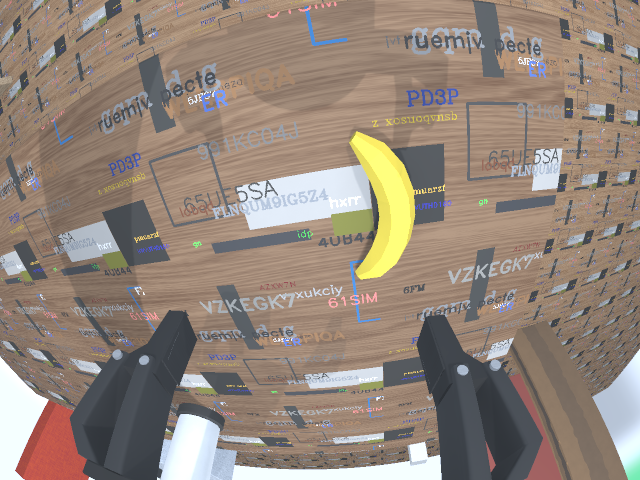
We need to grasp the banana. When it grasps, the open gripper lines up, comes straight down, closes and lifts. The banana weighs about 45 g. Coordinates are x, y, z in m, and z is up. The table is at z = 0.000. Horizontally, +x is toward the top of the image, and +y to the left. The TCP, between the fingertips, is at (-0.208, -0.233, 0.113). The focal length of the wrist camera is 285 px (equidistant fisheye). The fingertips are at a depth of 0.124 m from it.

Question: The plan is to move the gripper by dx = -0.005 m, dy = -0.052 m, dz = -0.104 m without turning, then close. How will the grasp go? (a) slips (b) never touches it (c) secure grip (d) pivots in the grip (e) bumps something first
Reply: c

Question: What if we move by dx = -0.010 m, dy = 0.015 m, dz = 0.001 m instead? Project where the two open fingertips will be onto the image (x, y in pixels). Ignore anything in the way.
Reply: (172, 337) and (387, 347)

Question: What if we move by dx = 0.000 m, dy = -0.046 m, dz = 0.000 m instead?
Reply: (283, 333) and (500, 323)

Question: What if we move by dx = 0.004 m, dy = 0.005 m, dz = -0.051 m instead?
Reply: (211, 260) and (392, 261)

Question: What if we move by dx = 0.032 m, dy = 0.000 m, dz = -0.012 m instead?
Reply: (182, 257) and (429, 258)

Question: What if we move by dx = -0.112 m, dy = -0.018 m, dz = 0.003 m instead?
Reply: (261, 426) and (406, 426)

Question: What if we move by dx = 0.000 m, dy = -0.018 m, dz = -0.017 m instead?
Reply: (234, 305) and (445, 304)

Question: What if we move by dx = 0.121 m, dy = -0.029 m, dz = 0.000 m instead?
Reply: (207, 27) and (546, 57)
